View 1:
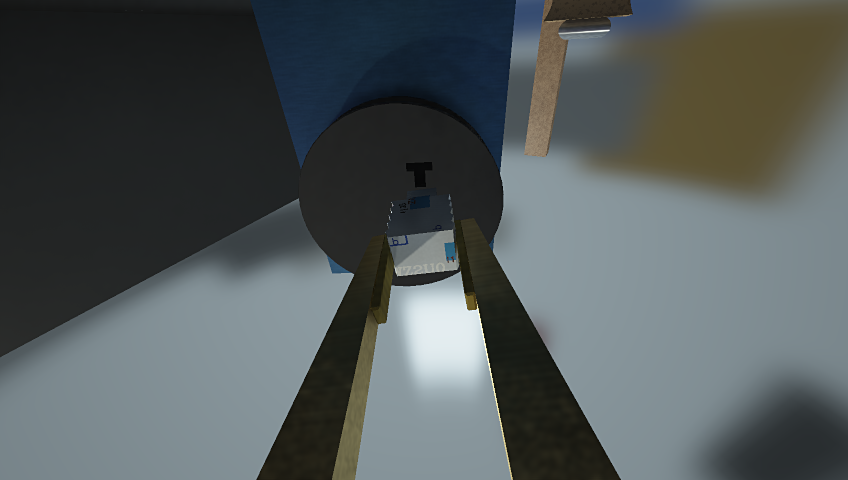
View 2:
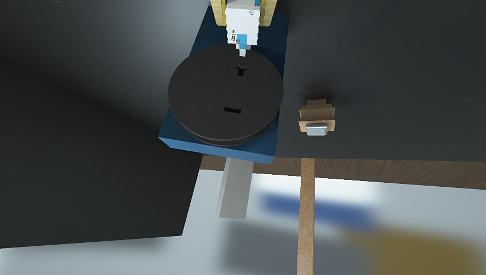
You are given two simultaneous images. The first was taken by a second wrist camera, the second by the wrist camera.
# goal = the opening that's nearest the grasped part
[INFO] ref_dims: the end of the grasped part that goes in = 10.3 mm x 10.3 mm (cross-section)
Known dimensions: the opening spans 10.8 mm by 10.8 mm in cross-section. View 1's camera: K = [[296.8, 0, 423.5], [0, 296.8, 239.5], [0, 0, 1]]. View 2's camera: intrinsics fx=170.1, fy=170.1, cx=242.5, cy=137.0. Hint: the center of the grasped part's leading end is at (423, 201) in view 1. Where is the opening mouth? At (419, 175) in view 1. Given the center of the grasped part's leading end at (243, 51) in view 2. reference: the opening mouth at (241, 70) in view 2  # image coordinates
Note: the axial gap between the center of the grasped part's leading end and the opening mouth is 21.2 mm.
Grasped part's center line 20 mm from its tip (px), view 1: (423, 231)
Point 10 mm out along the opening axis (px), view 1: (419, 184)
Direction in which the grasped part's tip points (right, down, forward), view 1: [0.00, -0.56, 0.83]
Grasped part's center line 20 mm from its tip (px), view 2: (243, 22)
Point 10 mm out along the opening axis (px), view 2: (241, 61)
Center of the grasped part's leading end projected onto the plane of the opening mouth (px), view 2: (242, 72)
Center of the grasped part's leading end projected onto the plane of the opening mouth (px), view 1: (423, 178)

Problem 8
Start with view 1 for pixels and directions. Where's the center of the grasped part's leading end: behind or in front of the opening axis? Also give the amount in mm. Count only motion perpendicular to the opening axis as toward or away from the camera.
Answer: Behind, 1.7 mm

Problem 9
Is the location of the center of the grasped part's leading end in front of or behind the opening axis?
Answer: Behind

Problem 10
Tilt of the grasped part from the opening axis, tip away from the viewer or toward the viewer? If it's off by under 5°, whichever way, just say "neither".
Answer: neither

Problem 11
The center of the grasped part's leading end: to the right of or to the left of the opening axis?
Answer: Right

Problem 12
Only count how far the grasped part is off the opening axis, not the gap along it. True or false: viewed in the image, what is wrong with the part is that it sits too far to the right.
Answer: True

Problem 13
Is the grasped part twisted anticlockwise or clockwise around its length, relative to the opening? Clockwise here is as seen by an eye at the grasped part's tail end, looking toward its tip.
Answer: Anticlockwise

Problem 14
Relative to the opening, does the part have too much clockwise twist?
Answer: No.
